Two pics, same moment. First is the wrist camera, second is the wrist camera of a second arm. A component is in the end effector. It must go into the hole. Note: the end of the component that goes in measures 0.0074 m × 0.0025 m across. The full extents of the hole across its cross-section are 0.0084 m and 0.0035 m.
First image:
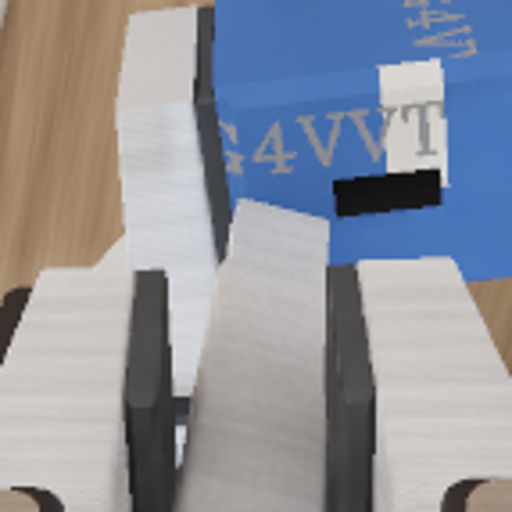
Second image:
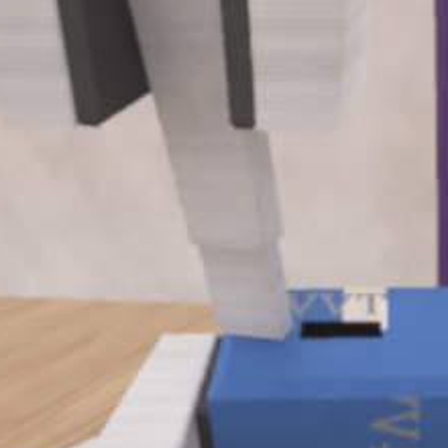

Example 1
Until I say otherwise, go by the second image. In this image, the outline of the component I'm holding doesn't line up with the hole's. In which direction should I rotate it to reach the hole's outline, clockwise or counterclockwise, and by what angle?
Counterclockwise, 21°.

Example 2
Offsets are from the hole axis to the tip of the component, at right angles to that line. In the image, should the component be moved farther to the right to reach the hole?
Yes

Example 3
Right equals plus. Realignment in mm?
8.7 mm

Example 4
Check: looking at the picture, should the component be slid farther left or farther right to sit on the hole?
Farther right

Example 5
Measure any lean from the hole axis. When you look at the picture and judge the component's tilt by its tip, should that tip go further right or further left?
The tip should go further left.

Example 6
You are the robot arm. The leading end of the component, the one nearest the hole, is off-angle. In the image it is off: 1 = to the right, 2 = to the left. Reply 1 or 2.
1

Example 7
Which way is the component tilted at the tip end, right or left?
Right

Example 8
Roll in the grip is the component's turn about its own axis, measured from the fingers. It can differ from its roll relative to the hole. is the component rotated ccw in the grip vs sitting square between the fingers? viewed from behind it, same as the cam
no

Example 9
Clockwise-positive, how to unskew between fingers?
-16°

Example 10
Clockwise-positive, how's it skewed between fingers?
+16°
